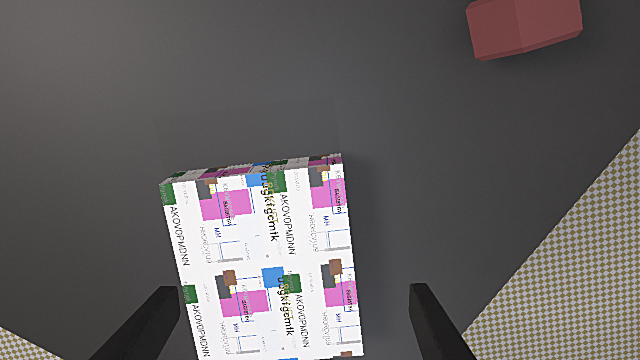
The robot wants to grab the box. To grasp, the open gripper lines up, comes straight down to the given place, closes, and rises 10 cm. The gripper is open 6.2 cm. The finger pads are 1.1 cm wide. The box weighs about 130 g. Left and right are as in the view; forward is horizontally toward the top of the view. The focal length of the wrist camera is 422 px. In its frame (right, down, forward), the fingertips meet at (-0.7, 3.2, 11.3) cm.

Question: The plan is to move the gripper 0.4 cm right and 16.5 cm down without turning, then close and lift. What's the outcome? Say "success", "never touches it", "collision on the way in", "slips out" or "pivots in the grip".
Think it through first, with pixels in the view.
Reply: Open fingertips: (270, 163) and (366, 161)
Their height above the table: 1.6 cm
Way in: a finger hits the box at (262, 175).
Answer: collision on the way in

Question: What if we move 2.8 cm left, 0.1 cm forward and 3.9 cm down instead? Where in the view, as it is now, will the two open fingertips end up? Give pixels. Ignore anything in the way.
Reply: (138, 238) and (311, 236)
